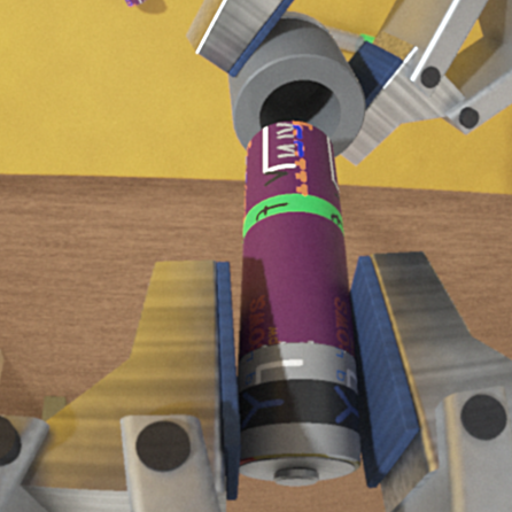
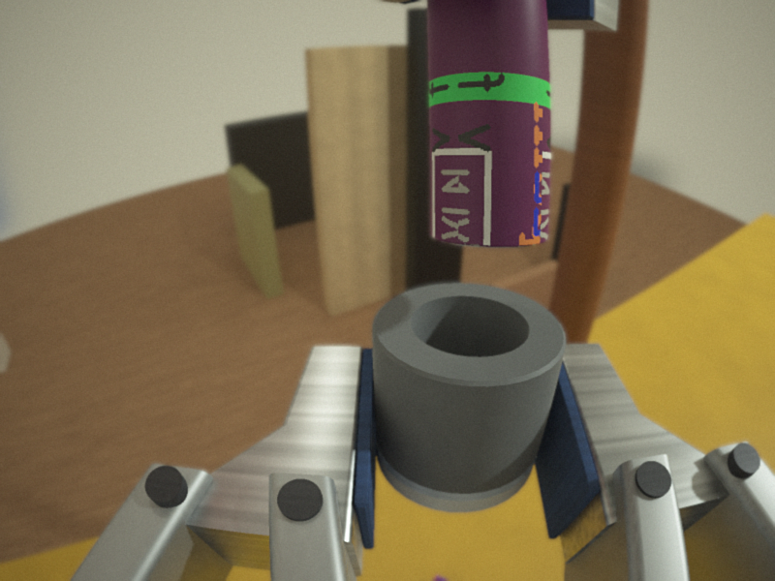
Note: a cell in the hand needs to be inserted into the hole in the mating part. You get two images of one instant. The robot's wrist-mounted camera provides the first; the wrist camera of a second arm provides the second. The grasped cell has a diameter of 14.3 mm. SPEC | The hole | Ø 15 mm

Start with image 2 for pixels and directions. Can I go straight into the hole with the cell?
No. Swing the cell's tail end 3° right and 10° towards the camera, pivoting on its tip. Shift the cell 1.4 mm left and 3.1 mm towards the camera. Then guide it straight in.

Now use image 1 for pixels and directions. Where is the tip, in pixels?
(290,153)

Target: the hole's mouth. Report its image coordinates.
(300,116)

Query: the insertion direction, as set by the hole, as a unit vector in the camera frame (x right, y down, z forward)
[-0.03, -0.67, 0.74]

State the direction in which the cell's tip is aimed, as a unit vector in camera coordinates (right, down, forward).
[0.07, -0.77, 0.63]

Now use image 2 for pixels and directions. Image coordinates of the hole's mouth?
(470,322)

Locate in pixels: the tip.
(489,238)

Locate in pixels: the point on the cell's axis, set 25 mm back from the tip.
(487,33)

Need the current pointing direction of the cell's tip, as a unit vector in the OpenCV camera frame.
[0.02, 0.96, 0.29]

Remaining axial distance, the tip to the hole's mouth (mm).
10.1 mm

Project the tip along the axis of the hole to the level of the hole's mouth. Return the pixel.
(482,312)

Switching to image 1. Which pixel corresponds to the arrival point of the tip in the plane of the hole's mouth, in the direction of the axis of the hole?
(282,121)
